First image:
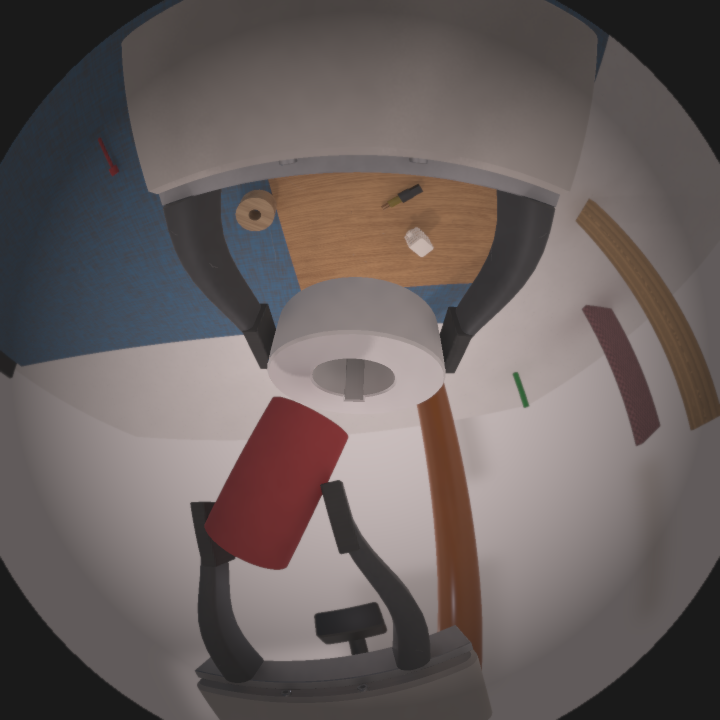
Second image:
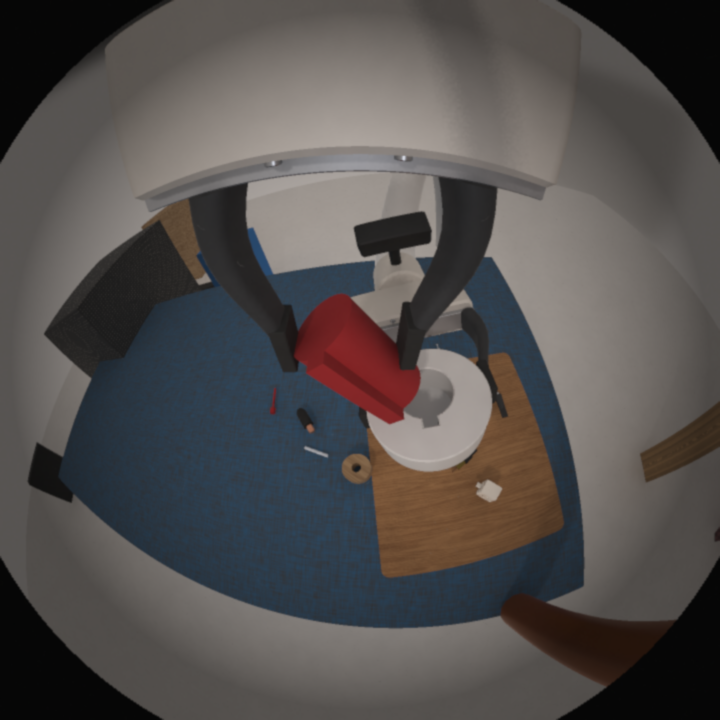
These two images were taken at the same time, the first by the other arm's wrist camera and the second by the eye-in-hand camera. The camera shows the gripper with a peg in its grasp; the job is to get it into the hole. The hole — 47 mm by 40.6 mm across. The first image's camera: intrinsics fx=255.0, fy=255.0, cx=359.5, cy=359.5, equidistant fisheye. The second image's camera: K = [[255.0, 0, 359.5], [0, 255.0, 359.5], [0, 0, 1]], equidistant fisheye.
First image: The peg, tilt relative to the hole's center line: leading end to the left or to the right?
right

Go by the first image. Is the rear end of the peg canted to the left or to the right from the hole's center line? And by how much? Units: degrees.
left, 20.9°

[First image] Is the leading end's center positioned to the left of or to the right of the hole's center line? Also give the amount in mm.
left, 19.5 mm

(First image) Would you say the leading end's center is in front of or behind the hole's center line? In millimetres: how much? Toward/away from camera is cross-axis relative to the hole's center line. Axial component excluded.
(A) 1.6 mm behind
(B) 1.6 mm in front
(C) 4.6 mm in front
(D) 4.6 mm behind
D

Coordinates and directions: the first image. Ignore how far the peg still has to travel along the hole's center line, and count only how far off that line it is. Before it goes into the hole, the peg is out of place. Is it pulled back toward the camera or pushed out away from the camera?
Pushed out

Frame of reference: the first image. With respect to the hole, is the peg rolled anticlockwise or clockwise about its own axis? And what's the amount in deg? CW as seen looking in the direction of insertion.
0.0°
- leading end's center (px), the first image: (309, 419)
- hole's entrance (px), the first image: (353, 381)
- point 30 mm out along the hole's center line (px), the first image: (350, 441)
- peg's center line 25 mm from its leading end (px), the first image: (285, 466)
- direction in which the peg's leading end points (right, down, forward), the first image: [0.38, -0.78, 0.49]
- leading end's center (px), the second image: (393, 385)
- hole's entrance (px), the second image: (425, 391)
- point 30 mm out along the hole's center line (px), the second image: (421, 367)
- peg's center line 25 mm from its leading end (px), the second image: (370, 366)
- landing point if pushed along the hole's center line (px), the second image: (398, 399)
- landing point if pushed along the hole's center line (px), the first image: (313, 381)

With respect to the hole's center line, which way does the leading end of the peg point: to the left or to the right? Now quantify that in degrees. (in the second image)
right, 20.6°

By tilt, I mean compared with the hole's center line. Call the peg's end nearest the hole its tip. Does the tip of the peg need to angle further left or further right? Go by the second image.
Further left

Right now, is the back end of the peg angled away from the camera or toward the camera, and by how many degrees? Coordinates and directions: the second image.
Away from the camera, 3.4 degrees

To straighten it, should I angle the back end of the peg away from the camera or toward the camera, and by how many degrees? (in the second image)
Toward the camera, 3.4 degrees

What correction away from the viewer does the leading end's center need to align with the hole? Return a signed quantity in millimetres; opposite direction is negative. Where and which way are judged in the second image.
0.3

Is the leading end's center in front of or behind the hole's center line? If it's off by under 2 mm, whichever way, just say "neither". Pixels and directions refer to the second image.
neither
